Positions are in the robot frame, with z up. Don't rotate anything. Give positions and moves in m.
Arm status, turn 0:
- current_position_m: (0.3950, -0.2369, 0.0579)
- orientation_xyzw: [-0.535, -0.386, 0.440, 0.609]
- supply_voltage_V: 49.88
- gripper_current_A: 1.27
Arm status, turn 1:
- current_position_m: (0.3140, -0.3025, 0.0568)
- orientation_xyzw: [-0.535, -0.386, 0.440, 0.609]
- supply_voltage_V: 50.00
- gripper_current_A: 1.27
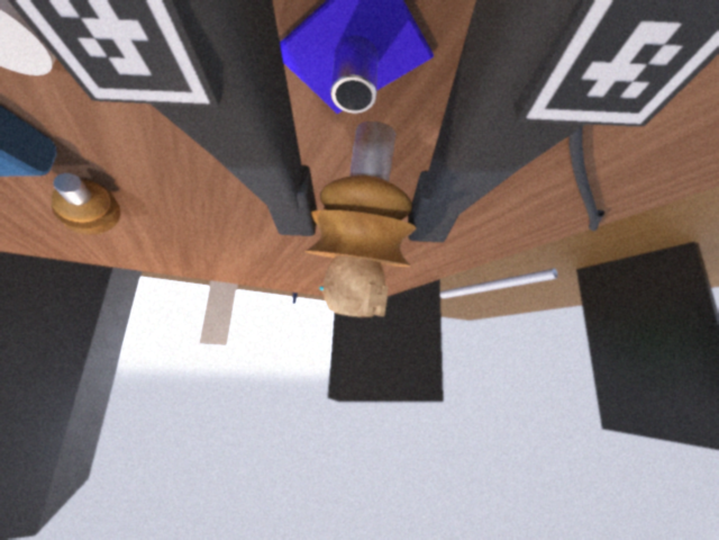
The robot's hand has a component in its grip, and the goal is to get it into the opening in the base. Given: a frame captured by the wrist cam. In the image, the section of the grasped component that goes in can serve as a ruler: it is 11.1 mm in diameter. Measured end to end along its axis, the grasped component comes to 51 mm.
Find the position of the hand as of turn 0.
(0.3950, -0.2369, 0.0579)

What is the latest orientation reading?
[-0.535, -0.386, 0.440, 0.609]

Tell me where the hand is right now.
(0.3140, -0.3025, 0.0568)

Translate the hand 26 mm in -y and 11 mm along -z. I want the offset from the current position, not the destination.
(0.0000, -0.0260, -0.0110)
